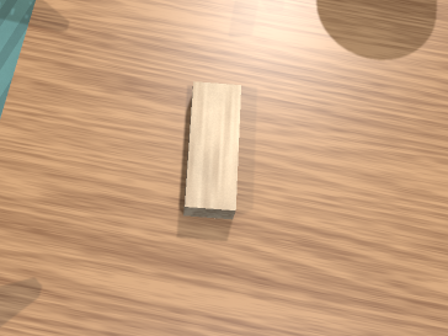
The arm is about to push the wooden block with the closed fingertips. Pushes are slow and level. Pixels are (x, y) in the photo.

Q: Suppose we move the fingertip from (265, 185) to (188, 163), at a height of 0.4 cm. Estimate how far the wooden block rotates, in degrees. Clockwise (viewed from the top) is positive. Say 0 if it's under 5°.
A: 53
